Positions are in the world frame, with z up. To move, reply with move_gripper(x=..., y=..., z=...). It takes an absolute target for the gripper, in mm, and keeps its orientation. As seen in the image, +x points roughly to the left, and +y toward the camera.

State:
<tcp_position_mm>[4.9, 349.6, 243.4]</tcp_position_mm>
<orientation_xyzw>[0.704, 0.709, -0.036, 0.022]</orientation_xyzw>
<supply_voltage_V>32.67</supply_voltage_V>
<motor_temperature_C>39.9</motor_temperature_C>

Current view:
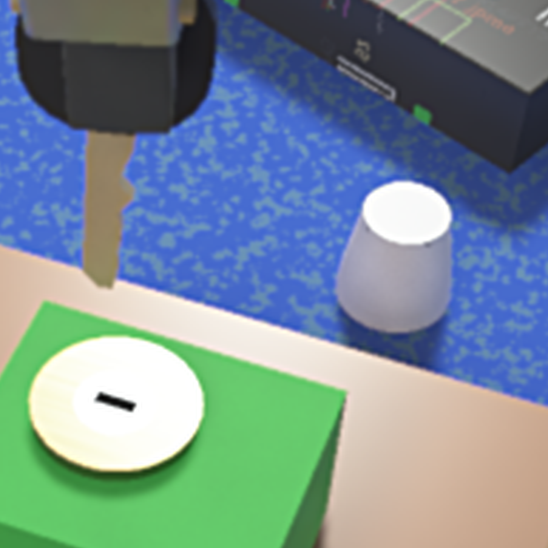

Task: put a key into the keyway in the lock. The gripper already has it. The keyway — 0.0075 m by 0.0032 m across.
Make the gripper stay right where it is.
move_gripper(x=4.9, y=349.6, z=243.4)
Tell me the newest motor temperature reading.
39.9 C
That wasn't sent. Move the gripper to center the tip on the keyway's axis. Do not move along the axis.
move_gripper(x=3.3, y=349.3, z=243.4)
